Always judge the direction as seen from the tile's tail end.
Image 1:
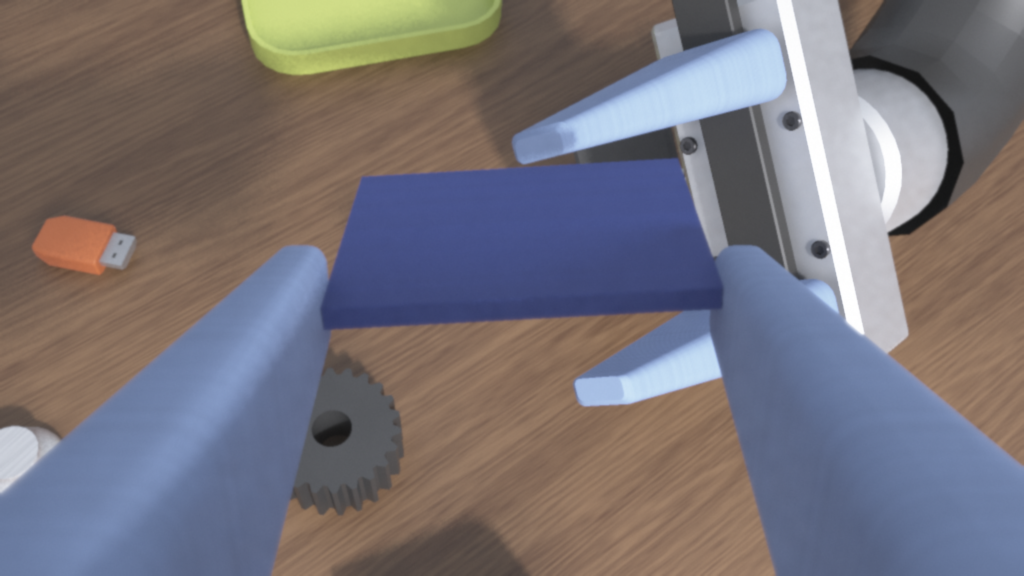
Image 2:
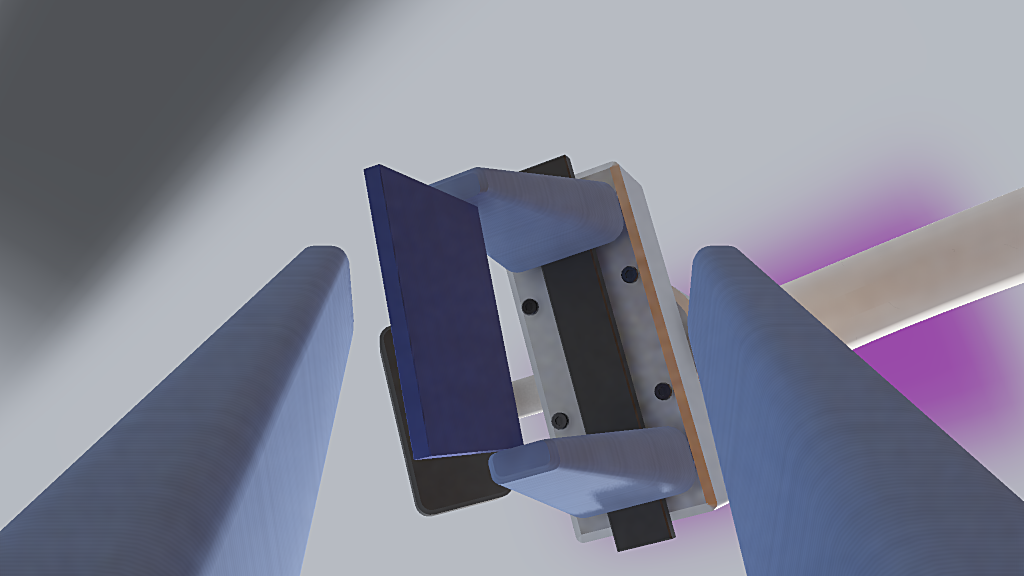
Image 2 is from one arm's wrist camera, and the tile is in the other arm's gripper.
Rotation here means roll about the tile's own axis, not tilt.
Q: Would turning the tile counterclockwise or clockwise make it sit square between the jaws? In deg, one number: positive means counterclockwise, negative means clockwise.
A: -4
